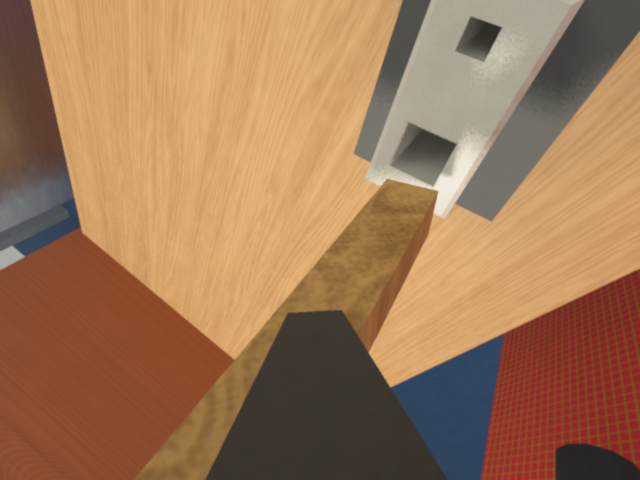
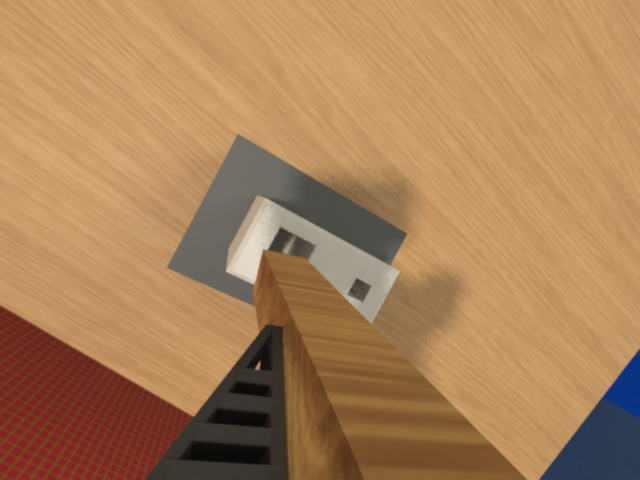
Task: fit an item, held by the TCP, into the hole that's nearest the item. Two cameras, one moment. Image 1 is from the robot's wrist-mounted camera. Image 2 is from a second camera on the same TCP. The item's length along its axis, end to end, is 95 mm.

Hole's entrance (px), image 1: (420, 156)
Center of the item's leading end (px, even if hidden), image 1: (409, 205)
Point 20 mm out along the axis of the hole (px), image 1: (401, 182)
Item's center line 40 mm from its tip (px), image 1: (350, 295)
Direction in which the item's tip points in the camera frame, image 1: [0.49, -0.54, 0.68]
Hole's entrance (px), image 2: (288, 254)
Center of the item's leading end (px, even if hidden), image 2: (279, 274)
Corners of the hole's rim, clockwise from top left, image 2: (280, 227), (315, 245), (296, 281), (260, 263)
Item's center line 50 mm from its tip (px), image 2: (310, 336)
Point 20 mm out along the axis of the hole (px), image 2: (297, 265)
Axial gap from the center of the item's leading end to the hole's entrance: 22.0 mm
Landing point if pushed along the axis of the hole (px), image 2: (272, 260)
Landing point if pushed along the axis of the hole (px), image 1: (429, 174)
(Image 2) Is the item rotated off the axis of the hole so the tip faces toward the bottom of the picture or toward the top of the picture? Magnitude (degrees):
0°
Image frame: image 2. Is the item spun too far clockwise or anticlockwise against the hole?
anticlockwise
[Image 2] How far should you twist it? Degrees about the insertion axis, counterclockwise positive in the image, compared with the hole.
-15
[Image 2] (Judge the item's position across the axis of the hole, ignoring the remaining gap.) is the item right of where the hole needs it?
no
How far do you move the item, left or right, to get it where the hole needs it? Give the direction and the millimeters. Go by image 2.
6.5 mm right
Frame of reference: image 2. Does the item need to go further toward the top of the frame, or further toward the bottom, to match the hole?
Further toward the top
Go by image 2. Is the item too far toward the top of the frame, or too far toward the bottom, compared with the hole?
Too far toward the bottom
